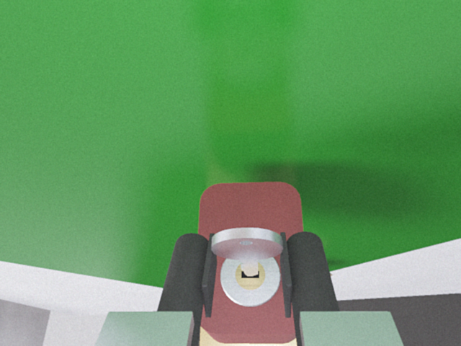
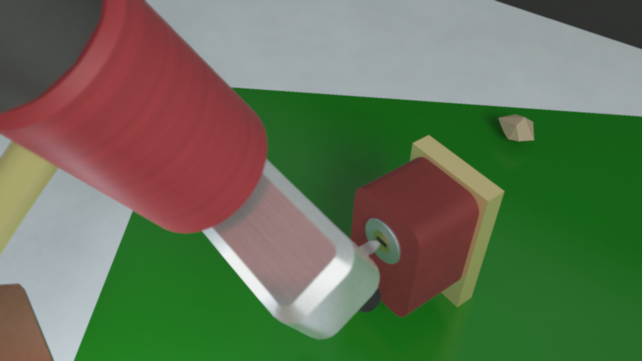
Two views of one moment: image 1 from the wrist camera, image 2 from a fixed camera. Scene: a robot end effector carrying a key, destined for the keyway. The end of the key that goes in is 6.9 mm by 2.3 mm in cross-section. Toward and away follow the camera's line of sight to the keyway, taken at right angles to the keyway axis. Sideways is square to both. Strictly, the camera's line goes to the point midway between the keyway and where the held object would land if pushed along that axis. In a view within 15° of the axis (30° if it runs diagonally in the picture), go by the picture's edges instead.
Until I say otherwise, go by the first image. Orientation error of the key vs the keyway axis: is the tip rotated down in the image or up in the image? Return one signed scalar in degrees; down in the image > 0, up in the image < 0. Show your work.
Tip at [249, 273]
30 mm back along its center line: [247, 250]
If it were straight, that would be at [247, 250]
The difference has a component of 0.3 px up in the image
At about 2.77 px/mm, that's 0.3 / 2.77 = 0.1 mm
Its back end leans asin(0.1 / 30) = 0° that way
Answer: 0
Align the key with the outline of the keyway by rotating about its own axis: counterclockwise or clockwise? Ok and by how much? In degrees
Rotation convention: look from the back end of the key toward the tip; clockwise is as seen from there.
0 degrees
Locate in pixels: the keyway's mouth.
[250, 274]
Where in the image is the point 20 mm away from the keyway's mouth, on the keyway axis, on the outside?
[248, 261]
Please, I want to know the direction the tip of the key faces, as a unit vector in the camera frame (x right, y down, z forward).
[0.07, 0.49, 0.87]
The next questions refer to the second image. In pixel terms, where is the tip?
[378, 243]
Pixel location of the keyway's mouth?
[381, 241]
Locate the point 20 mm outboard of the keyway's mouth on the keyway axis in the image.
[350, 259]
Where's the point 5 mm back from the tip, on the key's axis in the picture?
[370, 248]
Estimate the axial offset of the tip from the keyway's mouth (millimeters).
2.2 mm
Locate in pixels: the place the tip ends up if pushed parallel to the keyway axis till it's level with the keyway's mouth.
[381, 242]
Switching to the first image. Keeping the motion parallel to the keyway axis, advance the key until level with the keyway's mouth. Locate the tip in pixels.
[249, 274]
